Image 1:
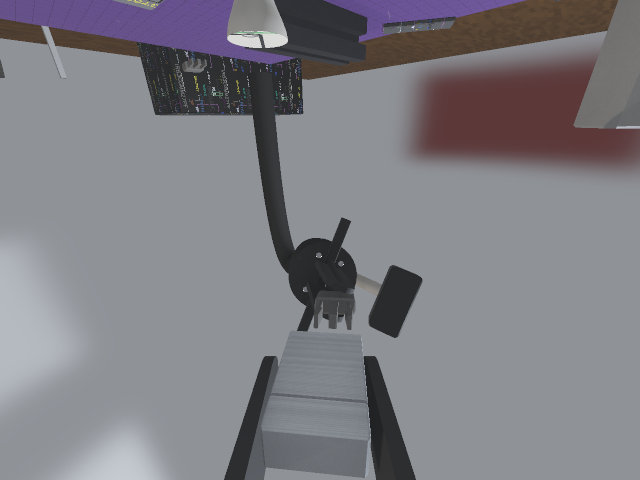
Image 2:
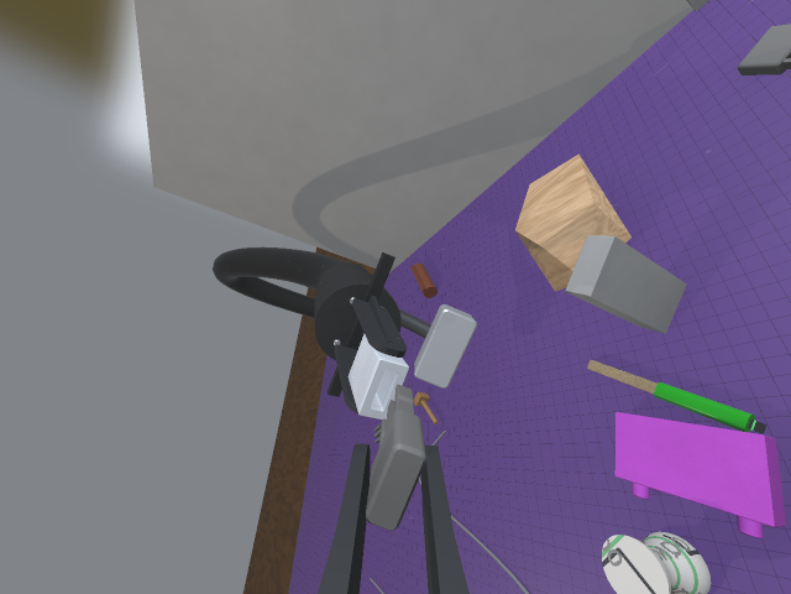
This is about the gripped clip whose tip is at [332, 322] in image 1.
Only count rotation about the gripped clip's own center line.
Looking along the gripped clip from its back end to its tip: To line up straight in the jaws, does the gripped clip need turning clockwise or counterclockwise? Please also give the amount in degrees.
20 degrees counterclockwise

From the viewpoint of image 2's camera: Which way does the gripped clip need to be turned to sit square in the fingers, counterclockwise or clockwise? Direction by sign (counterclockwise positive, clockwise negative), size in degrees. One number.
20
